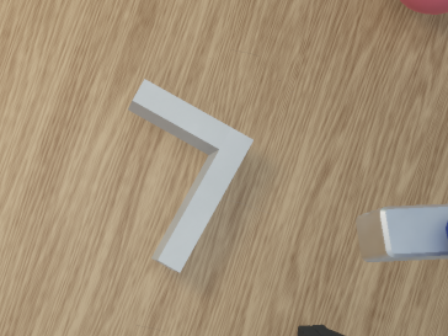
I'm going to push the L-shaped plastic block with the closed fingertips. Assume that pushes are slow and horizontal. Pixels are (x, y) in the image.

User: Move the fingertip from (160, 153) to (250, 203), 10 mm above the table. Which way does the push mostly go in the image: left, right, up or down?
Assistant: right

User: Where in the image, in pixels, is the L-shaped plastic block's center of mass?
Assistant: (191, 168)

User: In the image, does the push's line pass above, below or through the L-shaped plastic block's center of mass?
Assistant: Through it

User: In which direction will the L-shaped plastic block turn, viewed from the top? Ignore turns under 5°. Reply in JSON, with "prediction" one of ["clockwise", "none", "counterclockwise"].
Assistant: {"prediction": "none"}
